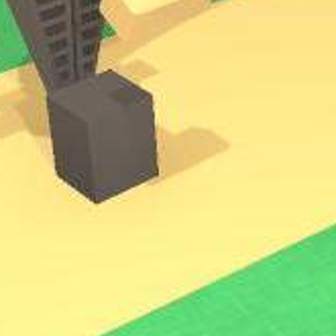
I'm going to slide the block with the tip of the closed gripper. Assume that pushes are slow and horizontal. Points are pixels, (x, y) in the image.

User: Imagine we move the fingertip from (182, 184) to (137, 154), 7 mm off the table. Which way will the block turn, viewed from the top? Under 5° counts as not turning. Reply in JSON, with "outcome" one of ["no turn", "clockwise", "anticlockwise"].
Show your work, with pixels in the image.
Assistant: In the image, it goes mostly left.
The center of mass is at (103, 136). Projected to the push's height, it's at (106, 163).
The push's line passes above the center of mass.
Pushing left, above the center of mass, turns it counterclockwise.
Answer: {"outcome": "anticlockwise"}
